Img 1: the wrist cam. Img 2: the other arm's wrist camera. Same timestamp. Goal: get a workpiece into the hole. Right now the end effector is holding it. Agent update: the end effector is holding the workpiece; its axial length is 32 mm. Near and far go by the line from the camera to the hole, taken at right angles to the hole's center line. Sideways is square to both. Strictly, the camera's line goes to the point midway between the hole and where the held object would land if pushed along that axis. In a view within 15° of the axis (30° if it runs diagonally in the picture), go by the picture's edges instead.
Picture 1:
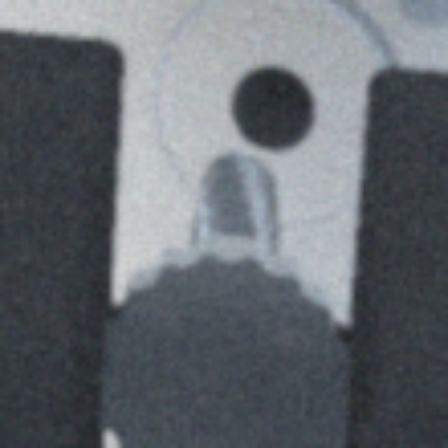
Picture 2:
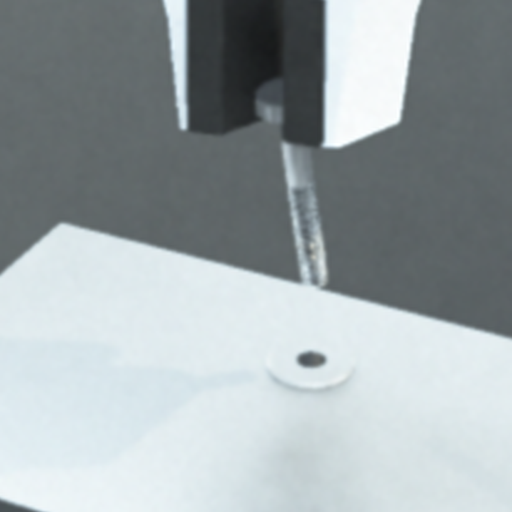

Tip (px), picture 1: (237, 189)
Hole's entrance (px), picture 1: (273, 108)
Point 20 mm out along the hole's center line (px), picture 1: (221, 208)
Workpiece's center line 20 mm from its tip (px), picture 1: (230, 298)
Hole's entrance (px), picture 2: (311, 359)
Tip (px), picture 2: (314, 281)
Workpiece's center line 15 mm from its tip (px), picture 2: (302, 194)
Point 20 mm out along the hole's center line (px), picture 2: (312, 247)
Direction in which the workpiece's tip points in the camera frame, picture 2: [0.11, 0.82, 0.56]
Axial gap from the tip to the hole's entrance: 13.7 mm
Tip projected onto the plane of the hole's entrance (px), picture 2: (313, 357)
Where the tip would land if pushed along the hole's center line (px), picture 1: (271, 122)

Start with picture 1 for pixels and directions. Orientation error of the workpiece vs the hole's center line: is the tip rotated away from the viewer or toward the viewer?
Away

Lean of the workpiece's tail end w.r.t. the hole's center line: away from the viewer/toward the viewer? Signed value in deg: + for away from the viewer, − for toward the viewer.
-6

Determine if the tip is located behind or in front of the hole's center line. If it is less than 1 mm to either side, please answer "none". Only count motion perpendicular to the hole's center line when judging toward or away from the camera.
none

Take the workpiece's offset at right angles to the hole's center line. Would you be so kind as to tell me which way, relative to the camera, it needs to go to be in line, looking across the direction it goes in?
Toward the camera

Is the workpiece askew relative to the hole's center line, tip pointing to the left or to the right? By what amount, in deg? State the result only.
5° left

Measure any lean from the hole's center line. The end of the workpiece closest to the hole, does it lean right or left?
It leans left.

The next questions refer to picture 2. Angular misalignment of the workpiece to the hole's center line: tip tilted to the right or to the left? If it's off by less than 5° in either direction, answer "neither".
Right

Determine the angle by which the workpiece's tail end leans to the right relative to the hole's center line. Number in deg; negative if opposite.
-7
